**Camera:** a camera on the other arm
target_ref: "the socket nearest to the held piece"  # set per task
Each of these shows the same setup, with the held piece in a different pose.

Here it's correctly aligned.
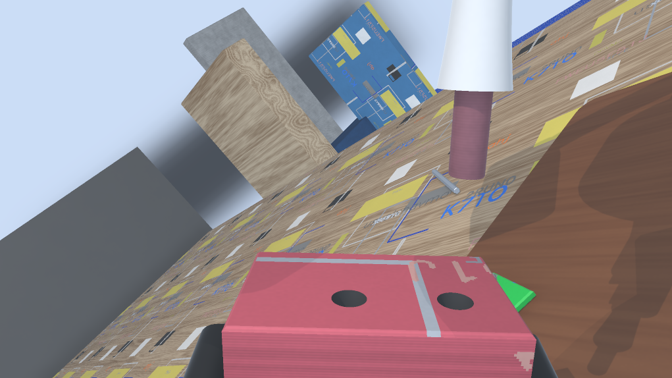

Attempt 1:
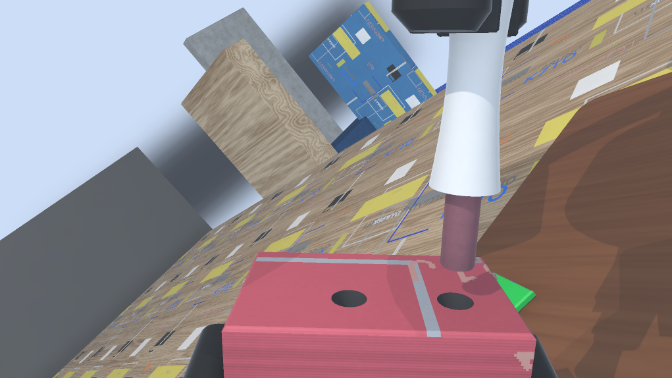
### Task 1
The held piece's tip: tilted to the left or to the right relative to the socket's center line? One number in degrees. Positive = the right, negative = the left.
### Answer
0
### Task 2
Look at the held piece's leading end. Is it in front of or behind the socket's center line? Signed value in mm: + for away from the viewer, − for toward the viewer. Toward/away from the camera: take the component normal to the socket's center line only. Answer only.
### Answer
0.1
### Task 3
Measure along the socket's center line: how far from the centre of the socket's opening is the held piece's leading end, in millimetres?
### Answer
5.6 mm

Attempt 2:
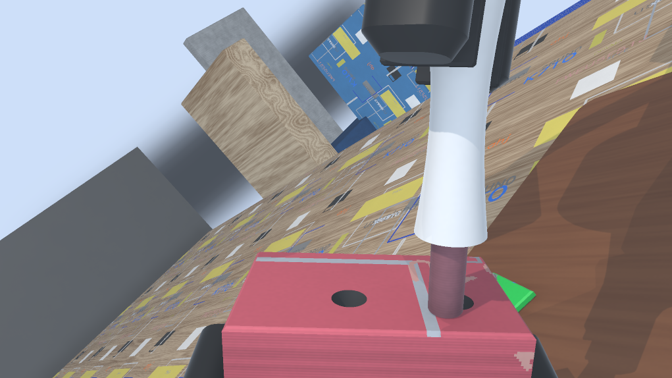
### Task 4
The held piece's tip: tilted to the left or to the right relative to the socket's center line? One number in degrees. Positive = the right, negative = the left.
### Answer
1
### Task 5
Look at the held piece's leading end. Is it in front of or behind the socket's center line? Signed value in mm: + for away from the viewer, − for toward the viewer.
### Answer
-3.4
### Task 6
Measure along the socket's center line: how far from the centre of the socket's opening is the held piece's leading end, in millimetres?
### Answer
0.2 mm
